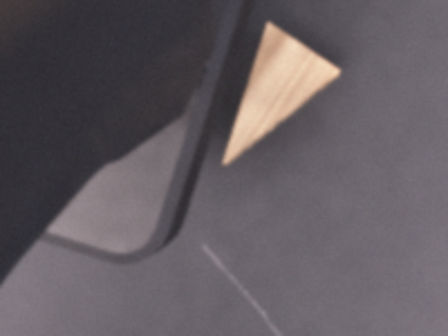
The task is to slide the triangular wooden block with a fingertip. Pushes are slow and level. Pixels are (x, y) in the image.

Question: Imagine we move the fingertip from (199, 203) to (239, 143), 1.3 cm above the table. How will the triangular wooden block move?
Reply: It slides along with almost no turn.
